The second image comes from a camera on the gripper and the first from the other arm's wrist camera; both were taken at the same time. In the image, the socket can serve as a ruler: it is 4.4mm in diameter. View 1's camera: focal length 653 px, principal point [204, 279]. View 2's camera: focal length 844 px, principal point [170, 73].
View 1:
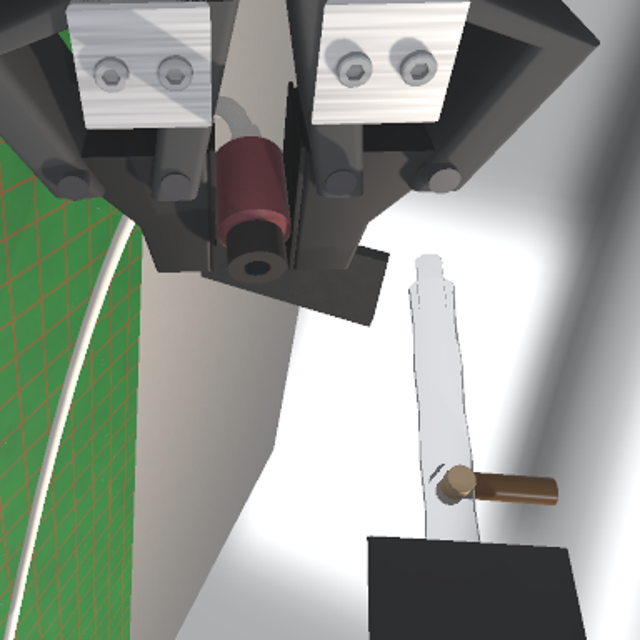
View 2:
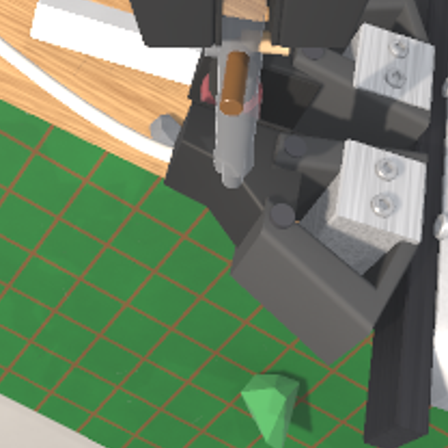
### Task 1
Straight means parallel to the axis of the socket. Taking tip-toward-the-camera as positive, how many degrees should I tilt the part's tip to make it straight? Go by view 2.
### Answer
-8 degrees
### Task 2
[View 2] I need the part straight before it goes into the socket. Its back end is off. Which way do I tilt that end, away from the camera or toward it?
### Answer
Toward the camera.
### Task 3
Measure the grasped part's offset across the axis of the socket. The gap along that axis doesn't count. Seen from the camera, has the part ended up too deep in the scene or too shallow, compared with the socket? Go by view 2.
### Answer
Too shallow
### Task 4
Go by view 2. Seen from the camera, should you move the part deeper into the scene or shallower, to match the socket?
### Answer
Deeper
